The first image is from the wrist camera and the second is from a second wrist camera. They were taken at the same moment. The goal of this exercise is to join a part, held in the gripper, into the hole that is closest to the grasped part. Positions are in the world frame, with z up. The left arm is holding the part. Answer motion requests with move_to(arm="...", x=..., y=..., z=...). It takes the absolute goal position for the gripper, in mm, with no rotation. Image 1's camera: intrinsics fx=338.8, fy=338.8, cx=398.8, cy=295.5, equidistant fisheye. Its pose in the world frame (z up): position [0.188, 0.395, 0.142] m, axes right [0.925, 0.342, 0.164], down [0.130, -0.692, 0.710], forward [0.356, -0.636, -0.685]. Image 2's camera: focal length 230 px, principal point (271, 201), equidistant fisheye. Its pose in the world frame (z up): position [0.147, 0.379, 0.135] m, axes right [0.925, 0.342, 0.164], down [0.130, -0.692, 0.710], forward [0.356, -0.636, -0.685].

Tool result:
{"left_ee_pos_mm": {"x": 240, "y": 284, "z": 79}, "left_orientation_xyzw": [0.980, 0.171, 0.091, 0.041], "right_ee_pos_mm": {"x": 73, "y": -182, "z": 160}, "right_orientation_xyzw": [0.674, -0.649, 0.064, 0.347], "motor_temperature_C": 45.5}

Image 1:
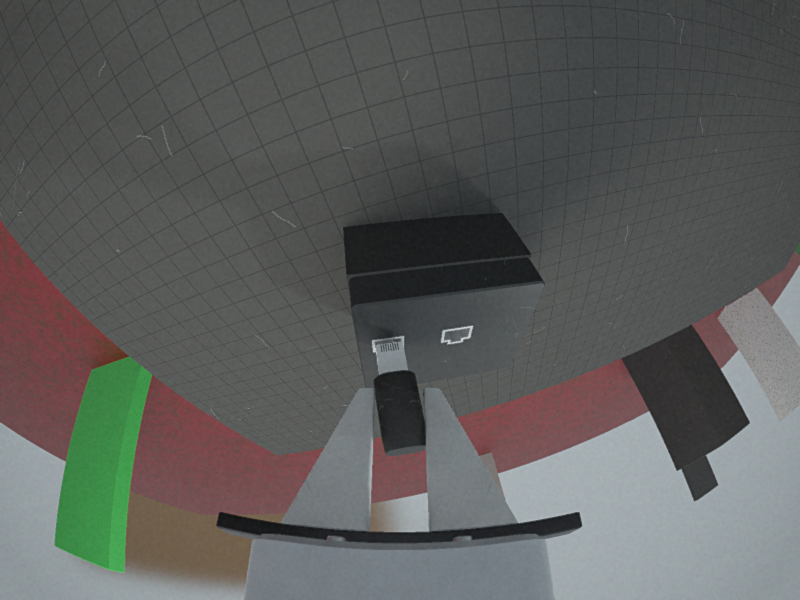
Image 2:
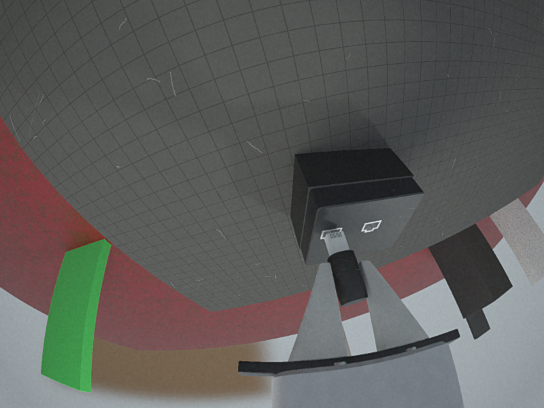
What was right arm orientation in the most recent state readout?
[0.674, -0.649, 0.064, 0.347]
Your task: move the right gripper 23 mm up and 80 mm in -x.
move_to(arm="right", x=-7, y=-182, z=183)
